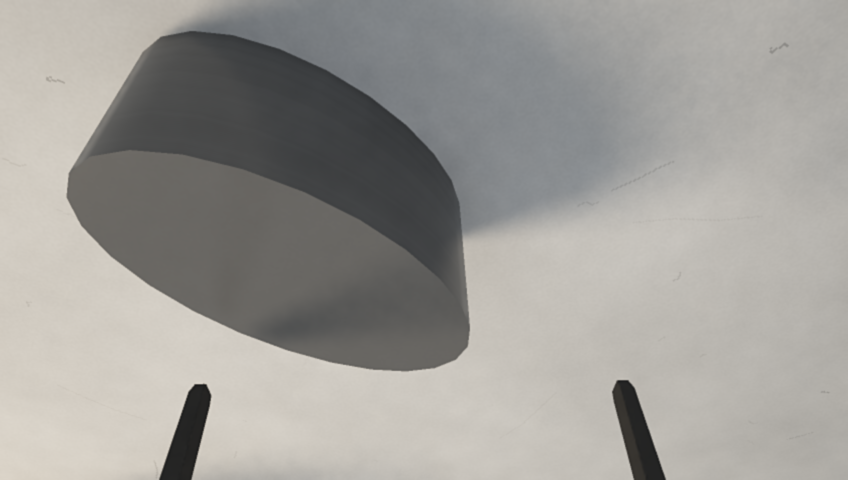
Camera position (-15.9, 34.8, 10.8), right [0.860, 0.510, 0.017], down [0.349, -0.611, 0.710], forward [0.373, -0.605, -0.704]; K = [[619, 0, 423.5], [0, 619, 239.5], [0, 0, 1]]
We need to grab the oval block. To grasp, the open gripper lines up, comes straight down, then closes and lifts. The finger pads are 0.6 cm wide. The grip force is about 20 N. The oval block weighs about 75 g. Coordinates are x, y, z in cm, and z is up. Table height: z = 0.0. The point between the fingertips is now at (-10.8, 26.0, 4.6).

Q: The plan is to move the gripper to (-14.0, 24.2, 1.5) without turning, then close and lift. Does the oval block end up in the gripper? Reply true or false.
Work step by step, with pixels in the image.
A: Open fingertips: (69, 267) and (416, 265)
Their height above the table: 1.5 cm
Way in: a finger hits the oval block at (416, 345).
Answer: false
